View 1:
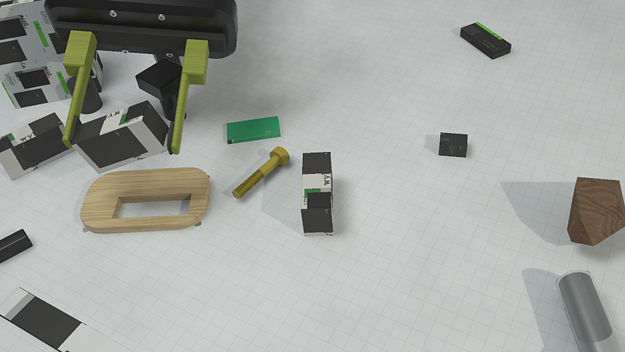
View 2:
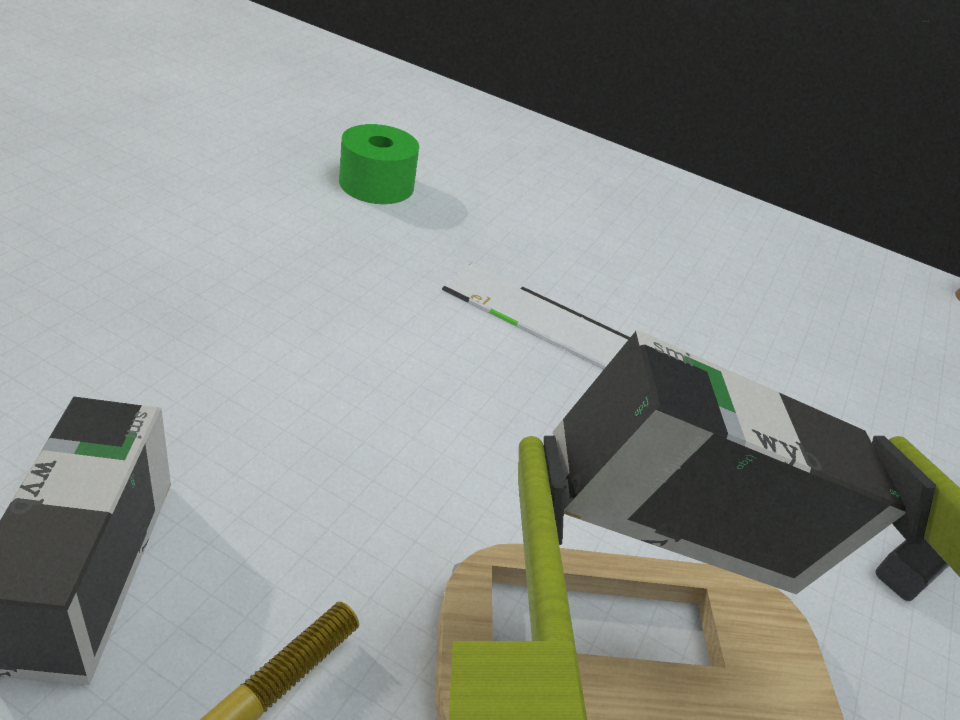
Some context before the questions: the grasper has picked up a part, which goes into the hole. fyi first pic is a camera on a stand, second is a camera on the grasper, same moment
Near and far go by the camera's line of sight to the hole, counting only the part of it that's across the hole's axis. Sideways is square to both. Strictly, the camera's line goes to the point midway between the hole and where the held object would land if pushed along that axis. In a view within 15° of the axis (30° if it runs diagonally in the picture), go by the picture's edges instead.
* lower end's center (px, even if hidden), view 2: [672, 515]
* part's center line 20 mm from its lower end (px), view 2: [737, 454]

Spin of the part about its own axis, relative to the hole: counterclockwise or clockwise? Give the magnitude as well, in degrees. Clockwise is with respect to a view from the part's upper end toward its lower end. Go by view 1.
0°
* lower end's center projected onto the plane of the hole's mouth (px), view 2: [608, 638]
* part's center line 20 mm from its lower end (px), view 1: [118, 132]

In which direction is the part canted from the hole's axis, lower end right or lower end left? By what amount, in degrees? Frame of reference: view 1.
17° right

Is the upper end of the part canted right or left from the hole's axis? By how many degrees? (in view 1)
17° left
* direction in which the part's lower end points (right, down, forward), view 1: [0.39, 0.65, 0.66]
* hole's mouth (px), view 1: [152, 205]
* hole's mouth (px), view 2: [605, 615]

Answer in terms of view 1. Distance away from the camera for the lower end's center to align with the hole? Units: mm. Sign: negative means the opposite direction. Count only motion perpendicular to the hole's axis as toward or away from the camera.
-5.7

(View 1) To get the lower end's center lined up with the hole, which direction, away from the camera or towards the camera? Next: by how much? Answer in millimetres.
5.7 mm towards
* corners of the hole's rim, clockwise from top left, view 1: [118, 197], [191, 193], [187, 214], [111, 218]
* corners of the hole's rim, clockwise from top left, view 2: [492, 565], [706, 588], [725, 667], [492, 645]
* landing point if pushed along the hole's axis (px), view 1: [153, 199]
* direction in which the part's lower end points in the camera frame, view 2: [-0.47, 0.68, 0.57]
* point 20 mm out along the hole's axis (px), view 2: [629, 567]
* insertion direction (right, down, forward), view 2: [-0.17, 0.75, 0.64]
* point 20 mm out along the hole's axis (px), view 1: [144, 186]
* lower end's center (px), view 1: [135, 152]

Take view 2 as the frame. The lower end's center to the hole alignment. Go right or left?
left
